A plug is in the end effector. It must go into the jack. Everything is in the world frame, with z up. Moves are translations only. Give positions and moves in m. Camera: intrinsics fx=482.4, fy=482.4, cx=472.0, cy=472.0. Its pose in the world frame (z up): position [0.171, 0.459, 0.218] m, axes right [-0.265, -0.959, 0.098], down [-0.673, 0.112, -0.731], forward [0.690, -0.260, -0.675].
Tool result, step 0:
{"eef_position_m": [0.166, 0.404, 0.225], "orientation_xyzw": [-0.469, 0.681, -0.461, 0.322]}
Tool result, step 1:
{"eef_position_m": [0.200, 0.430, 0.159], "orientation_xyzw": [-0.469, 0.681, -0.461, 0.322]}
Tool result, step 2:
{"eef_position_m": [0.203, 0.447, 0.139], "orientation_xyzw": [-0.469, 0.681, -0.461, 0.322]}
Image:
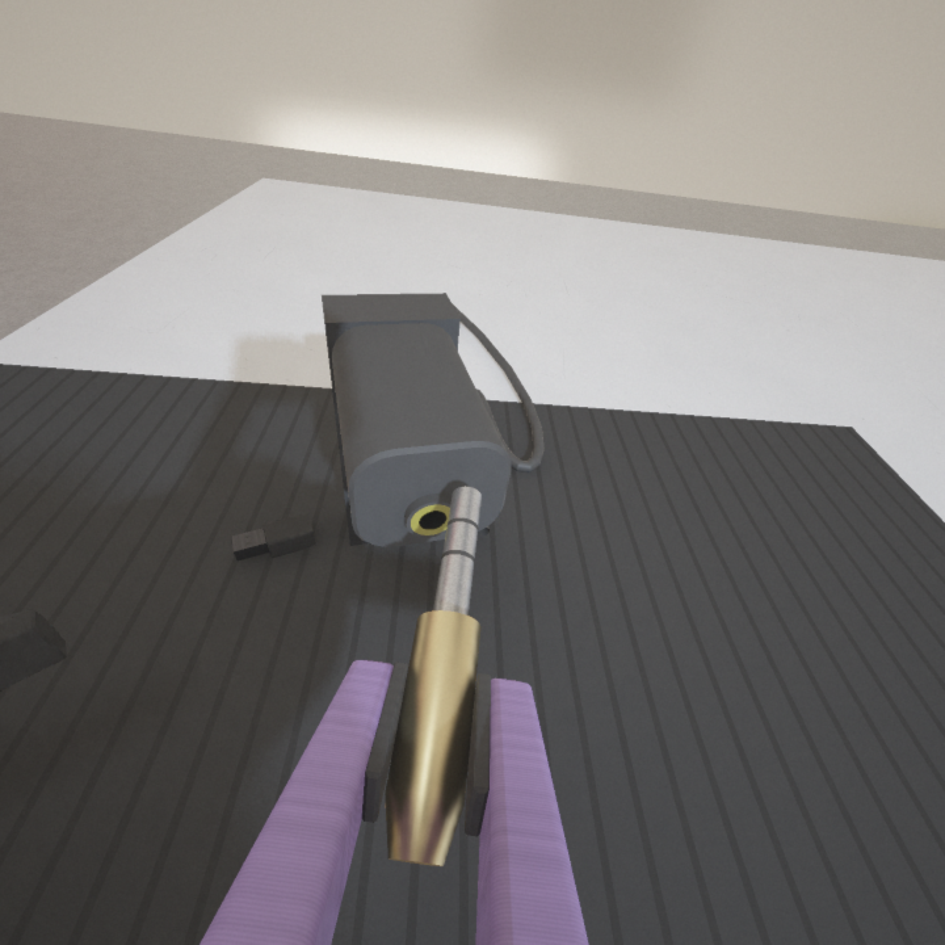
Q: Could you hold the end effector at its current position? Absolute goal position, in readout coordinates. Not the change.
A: [0.203, 0.447, 0.139]
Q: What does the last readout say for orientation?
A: [-0.469, 0.681, -0.461, 0.322]
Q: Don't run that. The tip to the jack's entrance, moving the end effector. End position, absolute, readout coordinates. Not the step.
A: [0.205, 0.454, 0.129]
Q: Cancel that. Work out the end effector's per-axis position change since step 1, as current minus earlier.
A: [0.003, 0.017, -0.020]
